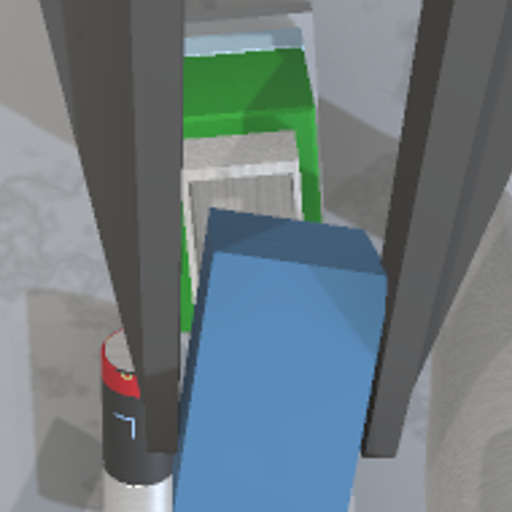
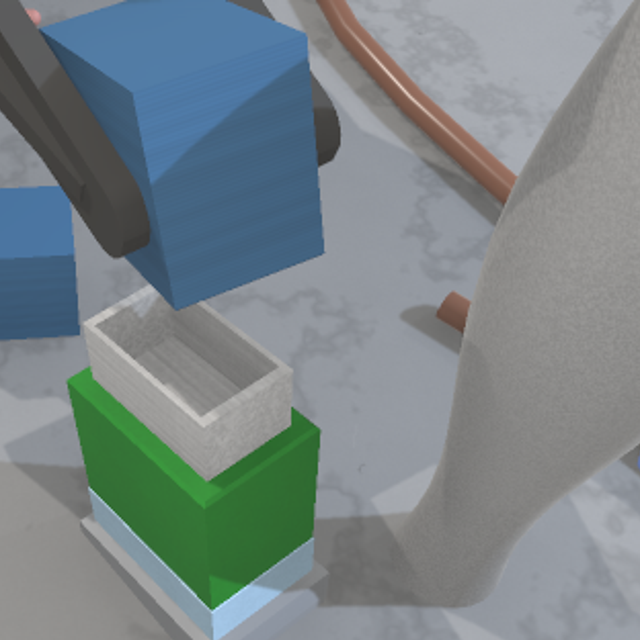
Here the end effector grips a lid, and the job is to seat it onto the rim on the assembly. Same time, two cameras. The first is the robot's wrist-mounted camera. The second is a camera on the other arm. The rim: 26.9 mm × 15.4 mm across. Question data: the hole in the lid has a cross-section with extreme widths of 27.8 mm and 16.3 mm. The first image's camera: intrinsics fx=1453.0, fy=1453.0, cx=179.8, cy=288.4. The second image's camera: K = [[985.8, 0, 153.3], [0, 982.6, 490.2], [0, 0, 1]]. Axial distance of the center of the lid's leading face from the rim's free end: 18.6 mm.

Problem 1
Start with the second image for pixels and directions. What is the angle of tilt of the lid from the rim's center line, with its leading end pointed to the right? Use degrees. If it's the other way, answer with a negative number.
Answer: +6

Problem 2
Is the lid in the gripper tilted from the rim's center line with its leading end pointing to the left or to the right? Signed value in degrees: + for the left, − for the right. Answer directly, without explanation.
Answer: -6

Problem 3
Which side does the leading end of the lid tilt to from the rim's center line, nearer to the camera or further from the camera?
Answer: nearer

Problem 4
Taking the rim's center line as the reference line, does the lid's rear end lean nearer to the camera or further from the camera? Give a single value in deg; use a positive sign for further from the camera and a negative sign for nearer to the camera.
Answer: +11

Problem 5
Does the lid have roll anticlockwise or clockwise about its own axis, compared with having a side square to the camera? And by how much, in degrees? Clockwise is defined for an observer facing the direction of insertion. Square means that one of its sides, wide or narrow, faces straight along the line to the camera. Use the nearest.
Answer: anticlockwise, 20°

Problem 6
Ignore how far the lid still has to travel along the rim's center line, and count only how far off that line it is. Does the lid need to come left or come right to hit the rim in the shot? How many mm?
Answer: Left, 3 mm

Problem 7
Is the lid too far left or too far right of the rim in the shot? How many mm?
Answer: Right, 3 mm

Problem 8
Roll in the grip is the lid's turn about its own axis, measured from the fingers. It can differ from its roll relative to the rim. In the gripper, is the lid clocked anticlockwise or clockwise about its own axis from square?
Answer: clockwise

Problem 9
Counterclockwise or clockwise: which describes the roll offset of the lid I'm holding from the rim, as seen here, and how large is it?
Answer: Clockwise, 14°.
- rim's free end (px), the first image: (247, 259)
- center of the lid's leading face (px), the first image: (266, 337)
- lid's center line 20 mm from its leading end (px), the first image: (277, 389)
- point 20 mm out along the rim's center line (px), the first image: (251, 331)
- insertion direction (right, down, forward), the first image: [0.02, -0.45, 0.89]
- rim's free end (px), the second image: (184, 345)
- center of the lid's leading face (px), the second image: (195, 235)
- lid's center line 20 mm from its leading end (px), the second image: (167, 69)
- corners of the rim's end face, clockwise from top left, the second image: (82, 322), (167, 274), (292, 369), (203, 427)
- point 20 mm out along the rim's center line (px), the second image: (174, 225)
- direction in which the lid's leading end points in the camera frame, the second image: [0.18, 0.74, 0.64]
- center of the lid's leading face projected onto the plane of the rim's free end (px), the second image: (202, 346)
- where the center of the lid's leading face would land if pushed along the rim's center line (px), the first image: (261, 271)

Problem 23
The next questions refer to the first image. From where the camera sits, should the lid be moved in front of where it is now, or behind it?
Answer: in front

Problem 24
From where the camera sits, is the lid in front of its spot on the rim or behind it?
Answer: behind
